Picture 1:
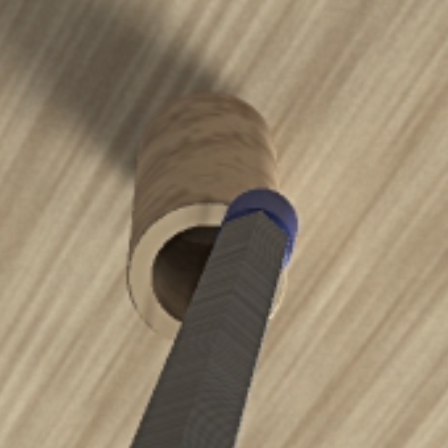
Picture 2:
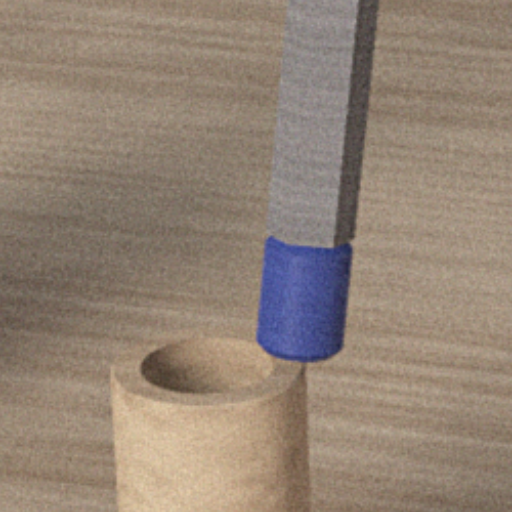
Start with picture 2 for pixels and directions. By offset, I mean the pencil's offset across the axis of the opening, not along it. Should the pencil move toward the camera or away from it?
away
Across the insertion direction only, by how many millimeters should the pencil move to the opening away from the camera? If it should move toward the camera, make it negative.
+5.7 mm
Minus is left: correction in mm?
-10.3 mm
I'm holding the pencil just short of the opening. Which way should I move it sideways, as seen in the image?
Left.
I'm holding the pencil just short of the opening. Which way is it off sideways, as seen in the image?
Right.
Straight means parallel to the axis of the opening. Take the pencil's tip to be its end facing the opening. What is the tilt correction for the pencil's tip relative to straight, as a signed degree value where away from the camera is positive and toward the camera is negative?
+8°
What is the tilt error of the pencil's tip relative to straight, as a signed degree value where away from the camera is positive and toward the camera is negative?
-8°
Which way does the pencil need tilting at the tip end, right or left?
Right
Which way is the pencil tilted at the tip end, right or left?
Left
